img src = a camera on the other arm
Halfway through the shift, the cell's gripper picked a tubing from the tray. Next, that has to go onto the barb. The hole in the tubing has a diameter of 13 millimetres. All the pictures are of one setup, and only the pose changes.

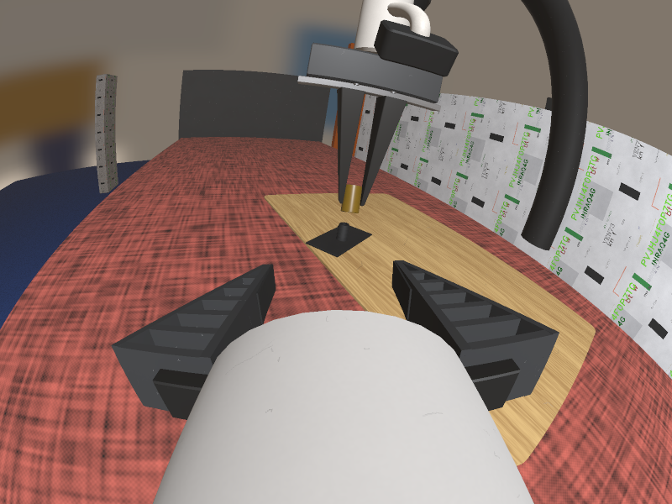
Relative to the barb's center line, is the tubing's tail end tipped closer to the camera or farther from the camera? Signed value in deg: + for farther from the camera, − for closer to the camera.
20
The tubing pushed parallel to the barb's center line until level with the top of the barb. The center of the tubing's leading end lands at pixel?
[347, 223]
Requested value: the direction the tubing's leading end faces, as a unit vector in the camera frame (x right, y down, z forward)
[-0.13, 0.98, 0.16]
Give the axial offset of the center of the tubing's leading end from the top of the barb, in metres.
0.0122 m

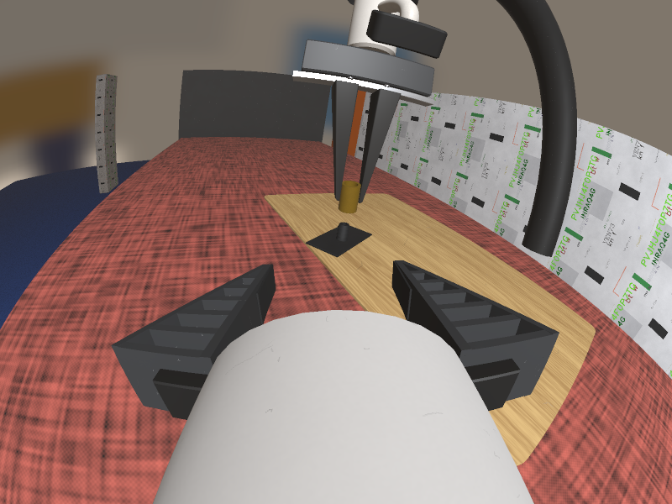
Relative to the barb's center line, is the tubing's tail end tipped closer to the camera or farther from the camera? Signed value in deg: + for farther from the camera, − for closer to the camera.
-7
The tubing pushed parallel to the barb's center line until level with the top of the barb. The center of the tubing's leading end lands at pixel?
[344, 224]
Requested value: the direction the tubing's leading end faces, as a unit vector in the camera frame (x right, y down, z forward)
[-0.12, 0.80, 0.59]
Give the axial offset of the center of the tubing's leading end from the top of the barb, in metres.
0.0167 m

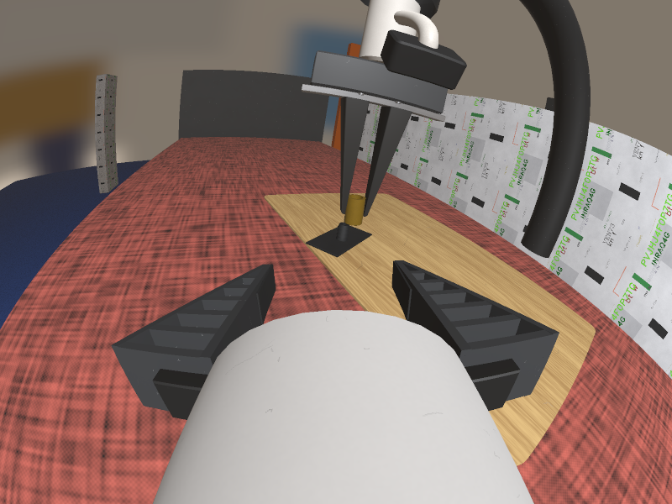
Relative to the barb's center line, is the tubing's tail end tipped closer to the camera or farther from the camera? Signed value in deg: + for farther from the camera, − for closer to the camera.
-1
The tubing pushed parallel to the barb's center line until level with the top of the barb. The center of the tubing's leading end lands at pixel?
[352, 224]
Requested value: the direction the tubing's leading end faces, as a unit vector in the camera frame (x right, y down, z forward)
[-0.10, 0.86, 0.50]
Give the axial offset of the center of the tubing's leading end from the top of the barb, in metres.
0.0029 m

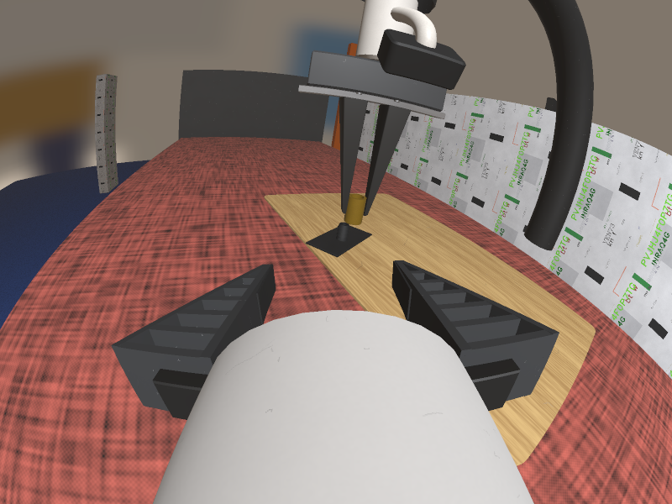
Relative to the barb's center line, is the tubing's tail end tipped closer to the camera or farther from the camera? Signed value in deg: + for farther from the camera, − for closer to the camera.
-2
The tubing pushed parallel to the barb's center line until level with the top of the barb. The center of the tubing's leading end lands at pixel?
[352, 224]
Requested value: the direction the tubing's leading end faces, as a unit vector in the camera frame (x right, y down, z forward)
[-0.14, 0.84, 0.52]
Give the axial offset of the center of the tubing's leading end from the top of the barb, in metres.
0.0035 m
